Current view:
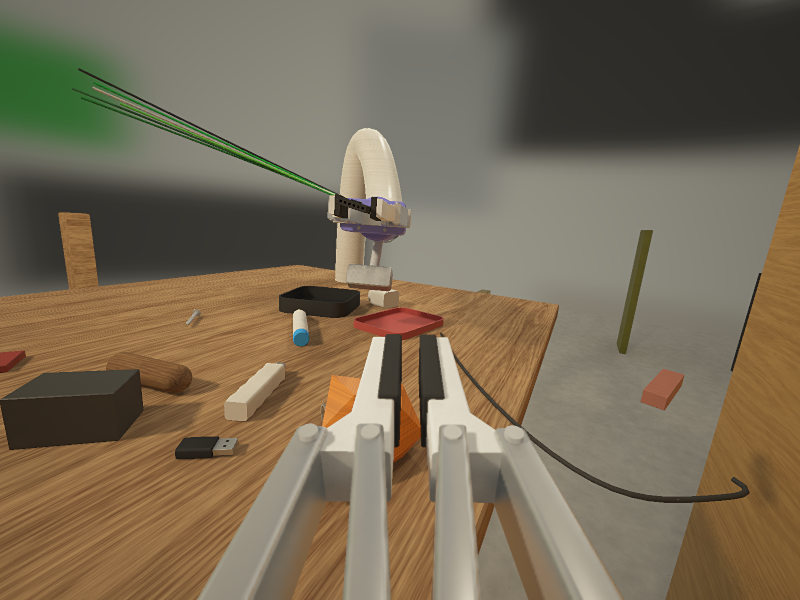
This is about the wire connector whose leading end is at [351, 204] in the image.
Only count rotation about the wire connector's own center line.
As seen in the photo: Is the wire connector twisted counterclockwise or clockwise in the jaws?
clockwise
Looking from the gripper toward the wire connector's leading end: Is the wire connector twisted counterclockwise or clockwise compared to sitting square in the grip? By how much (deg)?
14.1° counterclockwise
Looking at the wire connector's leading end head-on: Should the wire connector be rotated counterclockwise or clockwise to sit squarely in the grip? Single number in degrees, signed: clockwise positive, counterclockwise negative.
-14.1
